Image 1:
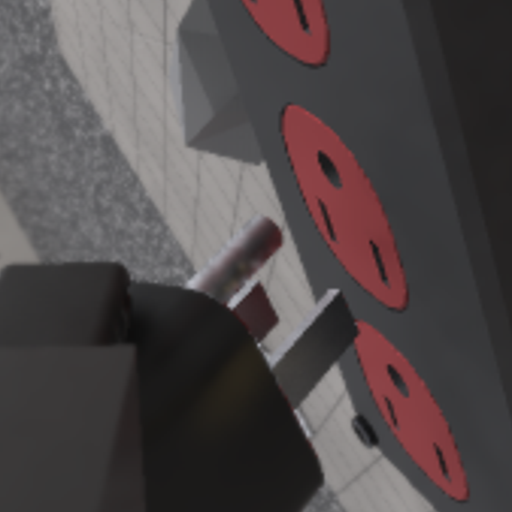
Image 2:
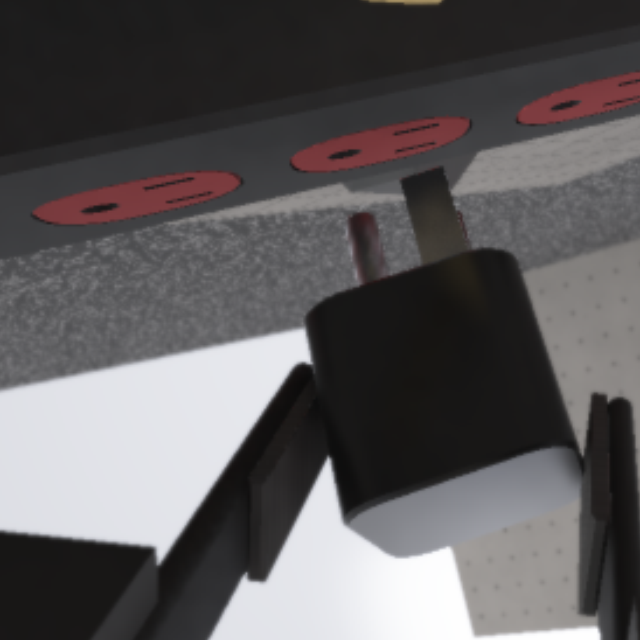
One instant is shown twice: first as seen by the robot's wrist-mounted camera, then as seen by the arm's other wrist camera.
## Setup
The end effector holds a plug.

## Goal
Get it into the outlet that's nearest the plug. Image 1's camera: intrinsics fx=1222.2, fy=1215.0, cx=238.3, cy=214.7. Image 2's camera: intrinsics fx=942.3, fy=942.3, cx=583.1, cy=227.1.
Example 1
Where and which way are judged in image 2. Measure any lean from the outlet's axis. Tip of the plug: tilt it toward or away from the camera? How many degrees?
Toward, 25°
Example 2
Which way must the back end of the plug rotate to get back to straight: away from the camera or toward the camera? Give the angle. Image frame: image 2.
Away from the camera, 25°
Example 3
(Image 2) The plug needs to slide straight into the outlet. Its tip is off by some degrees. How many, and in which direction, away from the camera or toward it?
25 degrees, away from the camera.
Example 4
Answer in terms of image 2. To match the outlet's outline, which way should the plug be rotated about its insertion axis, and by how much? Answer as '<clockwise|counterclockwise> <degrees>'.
clockwise 8
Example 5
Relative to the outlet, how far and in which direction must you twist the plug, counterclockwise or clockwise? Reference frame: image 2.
Twist it 8° clockwise.
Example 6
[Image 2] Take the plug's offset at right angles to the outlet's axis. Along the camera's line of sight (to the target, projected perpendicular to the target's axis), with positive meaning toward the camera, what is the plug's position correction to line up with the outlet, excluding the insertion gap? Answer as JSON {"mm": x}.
{"mm": -5.4}
